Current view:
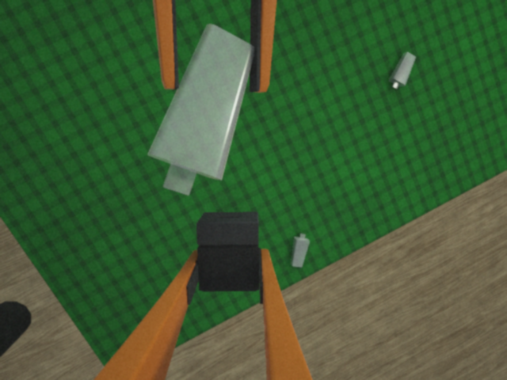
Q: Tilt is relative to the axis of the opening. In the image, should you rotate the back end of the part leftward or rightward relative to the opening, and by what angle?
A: Leftward, 21°

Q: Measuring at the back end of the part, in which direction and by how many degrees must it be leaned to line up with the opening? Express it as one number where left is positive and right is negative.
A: +21°

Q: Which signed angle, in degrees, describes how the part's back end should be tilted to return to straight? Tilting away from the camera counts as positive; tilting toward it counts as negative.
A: -9°

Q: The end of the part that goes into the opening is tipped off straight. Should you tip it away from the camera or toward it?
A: away

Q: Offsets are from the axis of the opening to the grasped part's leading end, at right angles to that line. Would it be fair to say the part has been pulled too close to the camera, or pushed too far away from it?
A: pulled

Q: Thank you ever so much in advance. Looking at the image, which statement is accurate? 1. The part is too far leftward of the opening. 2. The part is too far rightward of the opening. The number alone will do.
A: 1
